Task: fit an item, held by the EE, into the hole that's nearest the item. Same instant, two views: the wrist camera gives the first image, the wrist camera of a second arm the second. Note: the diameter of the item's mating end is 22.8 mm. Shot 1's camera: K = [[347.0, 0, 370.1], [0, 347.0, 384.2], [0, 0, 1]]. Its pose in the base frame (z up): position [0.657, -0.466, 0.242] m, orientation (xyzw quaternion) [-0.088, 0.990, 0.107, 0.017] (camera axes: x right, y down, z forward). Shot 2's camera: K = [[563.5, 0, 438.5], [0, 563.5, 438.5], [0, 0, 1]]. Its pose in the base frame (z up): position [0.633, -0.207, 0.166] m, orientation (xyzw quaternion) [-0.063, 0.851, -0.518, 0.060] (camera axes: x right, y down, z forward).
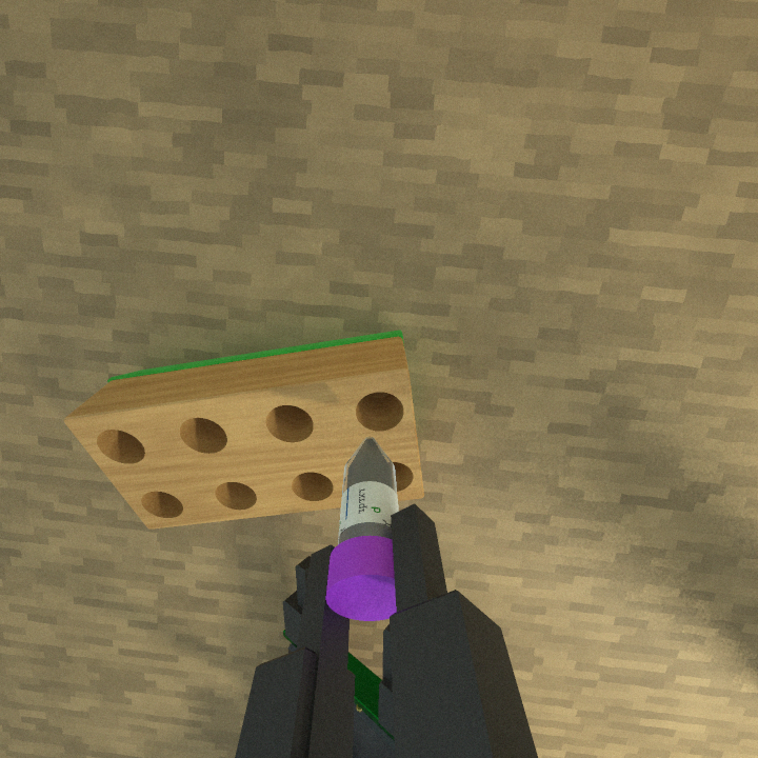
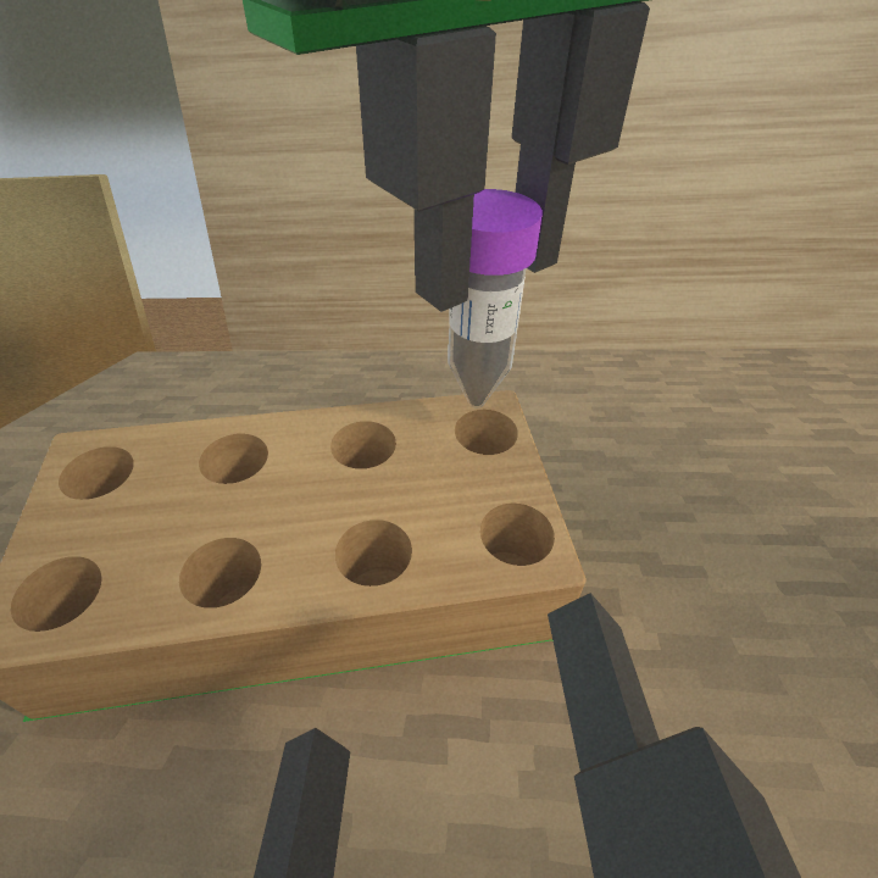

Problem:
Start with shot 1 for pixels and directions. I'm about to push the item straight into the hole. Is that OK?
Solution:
Not yet. Move the item 6 mm right and 4 mm toward the camera. Then guide it straight in.
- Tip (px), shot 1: [369, 441]
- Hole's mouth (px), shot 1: [379, 412]
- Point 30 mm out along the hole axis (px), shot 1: [381, 450]
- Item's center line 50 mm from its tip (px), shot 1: [369, 529]
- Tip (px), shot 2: [476, 403]
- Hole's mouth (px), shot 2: [486, 431]
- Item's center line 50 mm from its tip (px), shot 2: [486, 286]
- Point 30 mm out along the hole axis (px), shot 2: [492, 374]
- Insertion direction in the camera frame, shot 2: [-0.02, 0.69, 0.73]
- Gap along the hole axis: 19 mm
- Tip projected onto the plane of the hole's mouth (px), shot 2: [473, 437]
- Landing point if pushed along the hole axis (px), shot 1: [369, 417]
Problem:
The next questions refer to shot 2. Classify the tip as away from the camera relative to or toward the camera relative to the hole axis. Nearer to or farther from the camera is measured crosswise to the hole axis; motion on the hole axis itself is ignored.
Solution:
Toward
